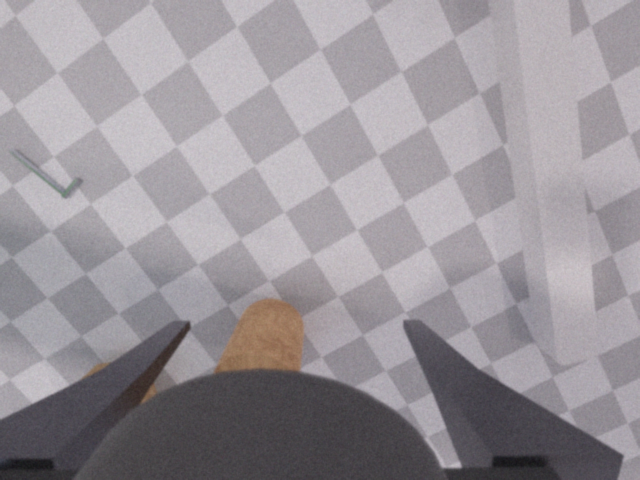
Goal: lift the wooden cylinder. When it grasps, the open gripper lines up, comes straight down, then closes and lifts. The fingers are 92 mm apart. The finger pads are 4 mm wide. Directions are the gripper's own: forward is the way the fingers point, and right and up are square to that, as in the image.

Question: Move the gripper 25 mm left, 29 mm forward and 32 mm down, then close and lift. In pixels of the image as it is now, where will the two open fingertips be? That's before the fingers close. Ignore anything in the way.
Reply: [170, 350] and [340, 349]

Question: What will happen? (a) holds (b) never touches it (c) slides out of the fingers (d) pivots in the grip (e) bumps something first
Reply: a
